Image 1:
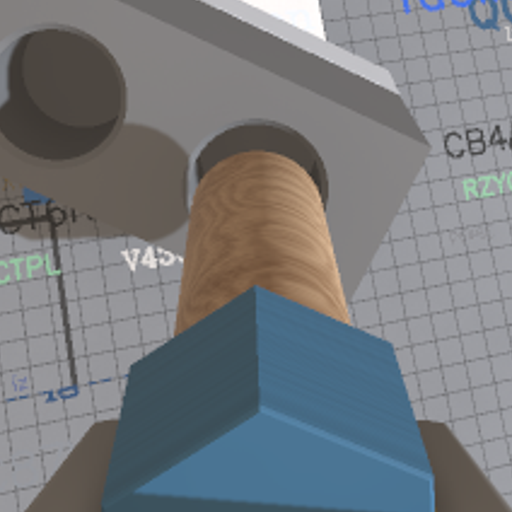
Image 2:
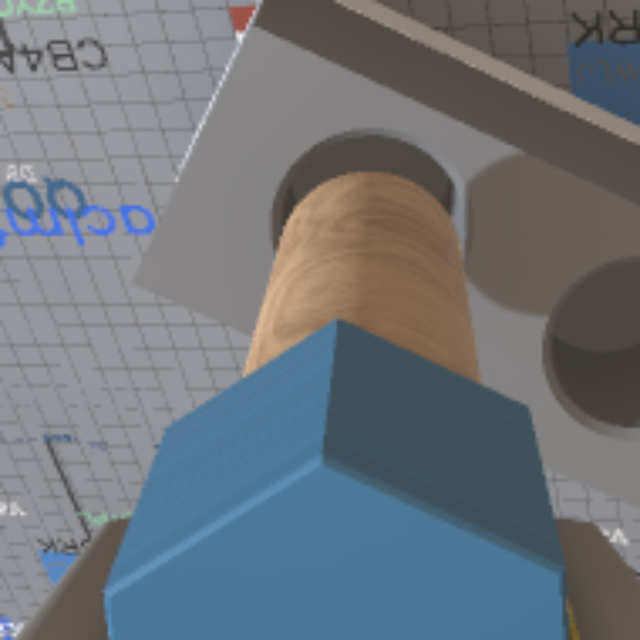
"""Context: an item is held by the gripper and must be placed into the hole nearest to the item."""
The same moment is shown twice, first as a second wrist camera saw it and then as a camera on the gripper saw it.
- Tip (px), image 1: (256,213)
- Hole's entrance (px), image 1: (255,189)
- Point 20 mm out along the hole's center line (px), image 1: (253,218)
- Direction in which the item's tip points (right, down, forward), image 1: [-0.03, -0.24, 0.97]
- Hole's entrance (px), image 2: (372,226)
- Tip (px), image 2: (369,260)
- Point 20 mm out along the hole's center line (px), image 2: (374,268)
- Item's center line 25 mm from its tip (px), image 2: (366,317)
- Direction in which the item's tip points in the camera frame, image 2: [0.04, -0.17, 0.98]
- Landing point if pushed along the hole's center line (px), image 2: (368,225)
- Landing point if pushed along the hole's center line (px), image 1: (257,190)

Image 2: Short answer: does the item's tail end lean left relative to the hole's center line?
Yes

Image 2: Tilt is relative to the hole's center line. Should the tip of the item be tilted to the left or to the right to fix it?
The tip should be tilted to the left.

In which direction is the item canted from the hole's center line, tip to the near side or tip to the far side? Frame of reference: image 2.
Far side

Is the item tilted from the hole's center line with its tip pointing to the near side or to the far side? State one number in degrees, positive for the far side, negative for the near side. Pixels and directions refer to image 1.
-2

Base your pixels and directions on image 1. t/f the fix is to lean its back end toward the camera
true
